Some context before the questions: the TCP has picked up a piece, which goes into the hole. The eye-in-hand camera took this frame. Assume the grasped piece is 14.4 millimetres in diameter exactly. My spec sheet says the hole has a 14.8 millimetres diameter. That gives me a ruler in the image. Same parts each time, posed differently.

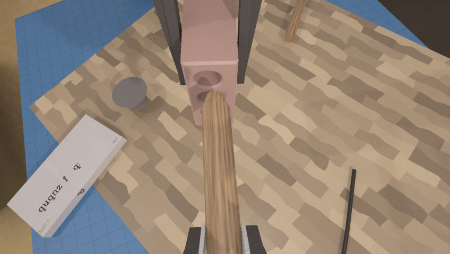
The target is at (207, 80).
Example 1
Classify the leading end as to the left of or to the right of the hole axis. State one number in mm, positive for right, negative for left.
3

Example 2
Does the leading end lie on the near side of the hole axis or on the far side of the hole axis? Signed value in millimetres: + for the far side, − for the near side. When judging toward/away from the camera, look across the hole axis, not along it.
-2

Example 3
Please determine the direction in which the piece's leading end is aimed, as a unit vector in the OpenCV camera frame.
[-0.07, -0.91, 0.41]

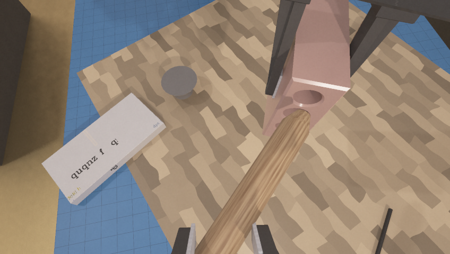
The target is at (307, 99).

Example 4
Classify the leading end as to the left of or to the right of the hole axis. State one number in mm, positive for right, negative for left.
-1

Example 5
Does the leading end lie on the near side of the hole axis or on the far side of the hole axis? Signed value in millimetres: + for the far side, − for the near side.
-4

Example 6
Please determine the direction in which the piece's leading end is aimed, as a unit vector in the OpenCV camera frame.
[0.57, -0.75, 0.34]

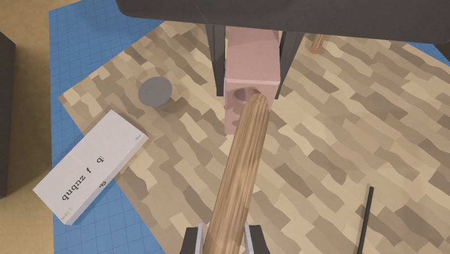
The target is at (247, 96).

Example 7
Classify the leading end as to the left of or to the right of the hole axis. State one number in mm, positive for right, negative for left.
6

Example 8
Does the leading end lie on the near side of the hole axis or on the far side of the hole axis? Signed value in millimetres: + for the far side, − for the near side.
-11

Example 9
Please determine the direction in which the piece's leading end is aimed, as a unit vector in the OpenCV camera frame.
[0.26, -0.88, 0.39]

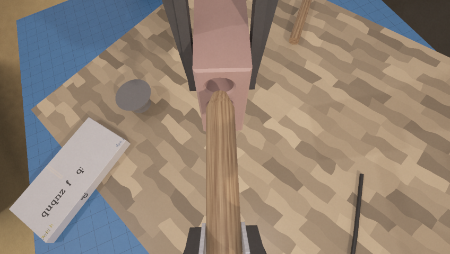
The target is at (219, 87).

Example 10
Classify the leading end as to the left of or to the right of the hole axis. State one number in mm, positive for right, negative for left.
0

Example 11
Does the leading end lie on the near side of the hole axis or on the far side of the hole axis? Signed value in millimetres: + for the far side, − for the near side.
0

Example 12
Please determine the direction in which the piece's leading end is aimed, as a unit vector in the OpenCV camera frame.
[-0.03, -0.91, 0.41]

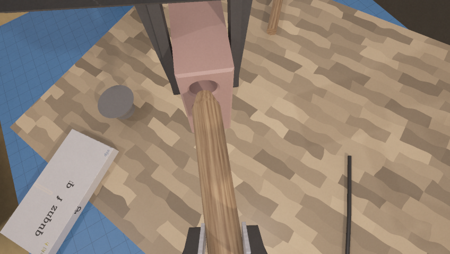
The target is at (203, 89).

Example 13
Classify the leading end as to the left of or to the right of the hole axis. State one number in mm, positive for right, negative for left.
0

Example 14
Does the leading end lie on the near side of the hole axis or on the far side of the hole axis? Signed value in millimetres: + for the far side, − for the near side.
-2

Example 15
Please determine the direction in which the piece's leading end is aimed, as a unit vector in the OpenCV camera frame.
[-0.15, -0.91, 0.39]

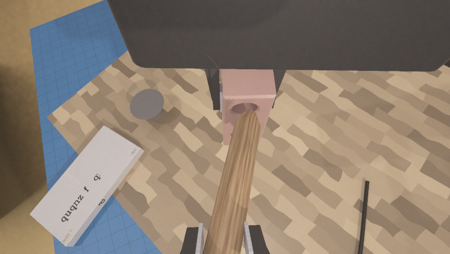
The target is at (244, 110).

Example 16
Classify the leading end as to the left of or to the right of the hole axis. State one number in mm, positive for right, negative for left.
3

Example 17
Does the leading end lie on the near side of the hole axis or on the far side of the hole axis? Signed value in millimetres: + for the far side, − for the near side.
-1

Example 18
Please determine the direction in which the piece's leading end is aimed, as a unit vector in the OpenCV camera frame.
[0.21, -0.76, 0.62]

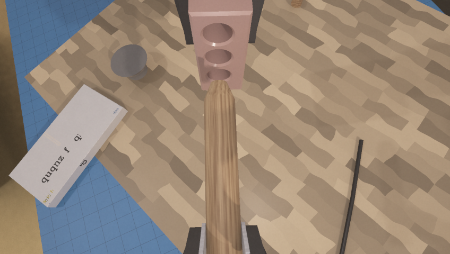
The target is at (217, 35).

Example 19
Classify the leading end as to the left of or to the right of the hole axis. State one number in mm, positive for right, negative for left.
0

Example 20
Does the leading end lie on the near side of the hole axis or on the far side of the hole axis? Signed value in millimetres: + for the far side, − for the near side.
3

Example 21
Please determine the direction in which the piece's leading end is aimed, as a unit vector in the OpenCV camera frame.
[-0.04, -0.97, 0.23]

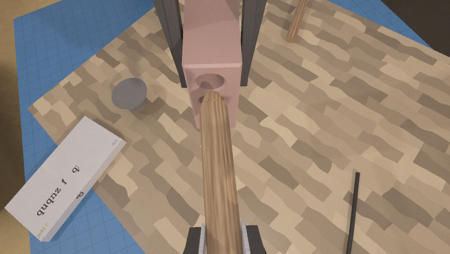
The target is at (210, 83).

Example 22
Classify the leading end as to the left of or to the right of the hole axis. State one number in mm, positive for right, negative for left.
1

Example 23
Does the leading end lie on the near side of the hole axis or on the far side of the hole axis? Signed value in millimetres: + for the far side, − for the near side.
2

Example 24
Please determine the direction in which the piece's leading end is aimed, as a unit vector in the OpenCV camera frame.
[-0.09, -0.91, 0.41]
